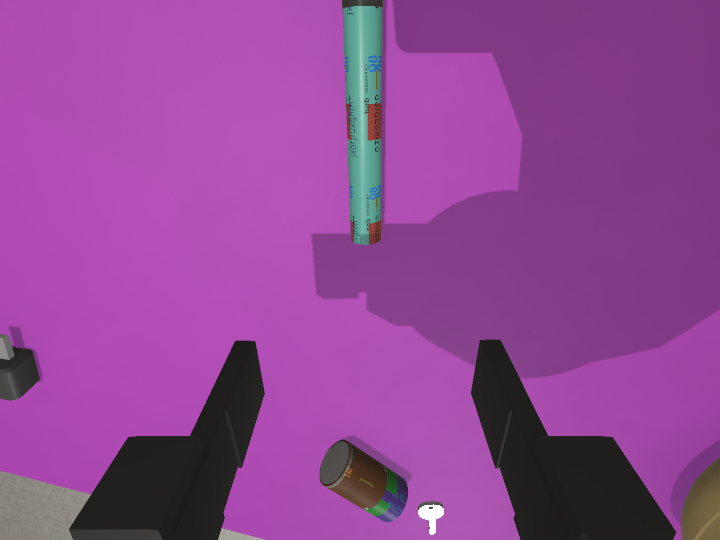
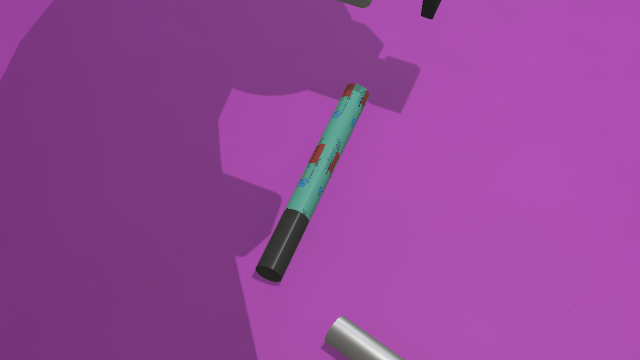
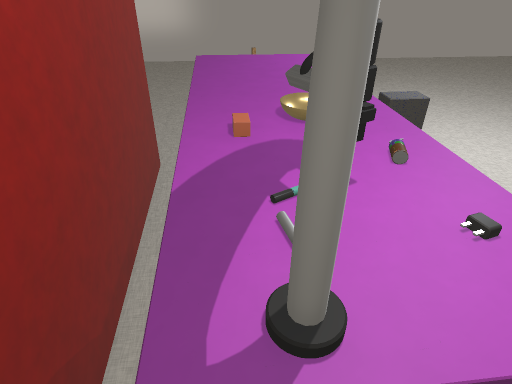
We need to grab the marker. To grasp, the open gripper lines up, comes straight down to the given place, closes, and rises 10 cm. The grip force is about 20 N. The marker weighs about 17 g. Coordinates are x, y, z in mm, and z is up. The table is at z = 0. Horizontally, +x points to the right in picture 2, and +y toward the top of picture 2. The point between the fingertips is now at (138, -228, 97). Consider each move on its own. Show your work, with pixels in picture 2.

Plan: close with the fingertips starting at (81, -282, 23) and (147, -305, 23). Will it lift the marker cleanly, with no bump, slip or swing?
Open fingertips: (269, 137) and (381, 171)
Their height above the table: 23 mm
Way in: clear.
Between the pads: nothing. They close 7 mm short of it.
Answer: No.

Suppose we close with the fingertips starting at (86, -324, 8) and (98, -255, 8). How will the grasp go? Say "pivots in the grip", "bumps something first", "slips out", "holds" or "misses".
Open fingertips: (276, 212) and (299, 117)
Their height above the table: 8 mm
Way in: a finger hits the marker at (293, 215).
Answer: bumps something first
